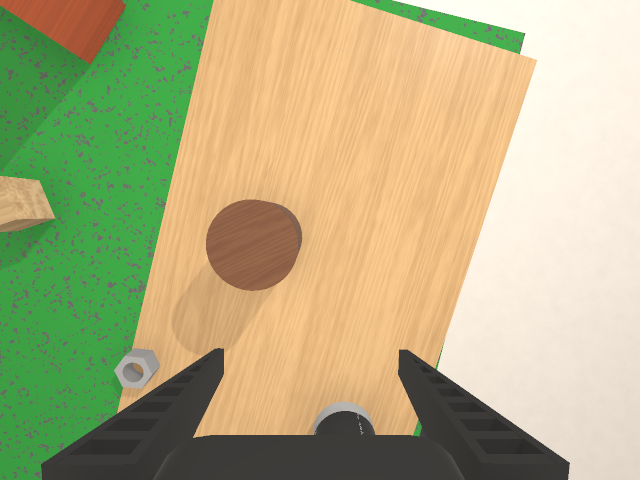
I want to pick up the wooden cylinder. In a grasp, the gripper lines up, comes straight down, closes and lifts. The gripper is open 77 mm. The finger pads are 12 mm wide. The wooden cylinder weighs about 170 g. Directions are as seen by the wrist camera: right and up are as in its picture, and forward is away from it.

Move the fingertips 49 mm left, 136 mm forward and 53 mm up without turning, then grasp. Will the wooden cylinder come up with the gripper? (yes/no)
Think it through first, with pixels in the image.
Open fingertips: [218, 240] and [304, 241]
Their height above the table: 34 mm
Way in: clear.
The fingers overlap it by 44 mm from their tips.
Width at the pads: 68 mm
Once gripped, the pads press on it head-on.
Weight: about 170 g
Center of mass: [261, 240], 1 mm horizontally from the middle of where it's gripped
The pads can hold that.
Answer: yes

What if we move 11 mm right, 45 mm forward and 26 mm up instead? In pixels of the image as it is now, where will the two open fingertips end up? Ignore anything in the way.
[267, 286] and [397, 287]

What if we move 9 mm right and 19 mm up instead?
[245, 318] and [419, 320]

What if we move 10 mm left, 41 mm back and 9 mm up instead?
[148, 384] and [402, 385]

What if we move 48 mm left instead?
[114, 361] and [290, 361]

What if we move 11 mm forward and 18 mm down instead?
[231, 389] and [392, 389]

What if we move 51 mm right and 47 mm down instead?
[339, 467] and [512, 467]

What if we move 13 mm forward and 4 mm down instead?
[232, 358] and [392, 358]

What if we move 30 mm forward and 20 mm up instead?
[241, 301] and [384, 302]
